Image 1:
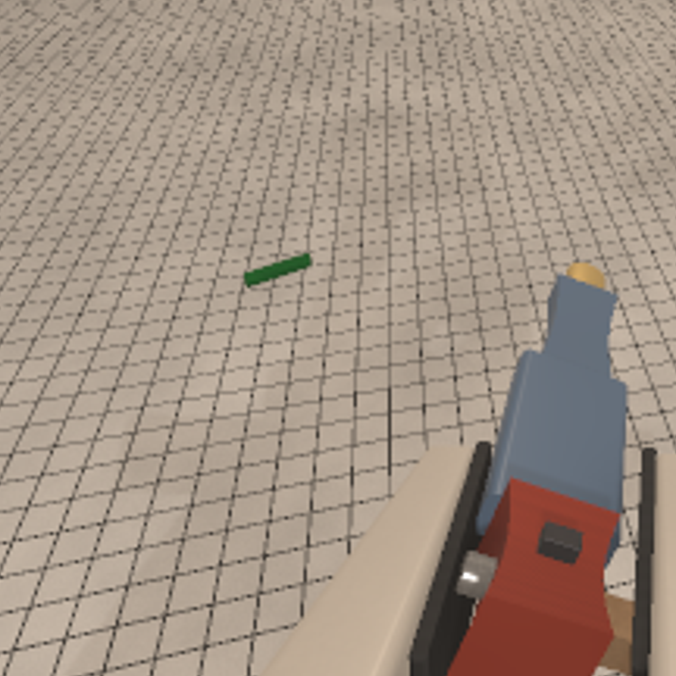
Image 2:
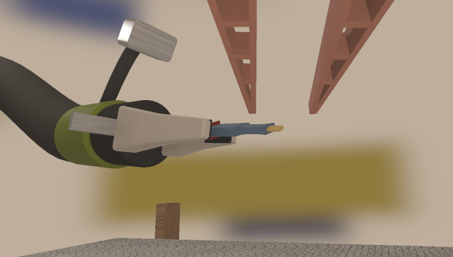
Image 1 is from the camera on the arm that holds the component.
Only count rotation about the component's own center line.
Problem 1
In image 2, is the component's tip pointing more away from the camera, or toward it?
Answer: Toward
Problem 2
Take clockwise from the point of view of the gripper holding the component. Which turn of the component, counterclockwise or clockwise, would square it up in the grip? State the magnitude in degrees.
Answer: Counterclockwise, 21 degrees
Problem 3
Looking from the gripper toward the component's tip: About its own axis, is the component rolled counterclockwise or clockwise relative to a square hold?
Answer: Clockwise
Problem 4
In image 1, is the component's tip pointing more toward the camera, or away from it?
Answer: Away
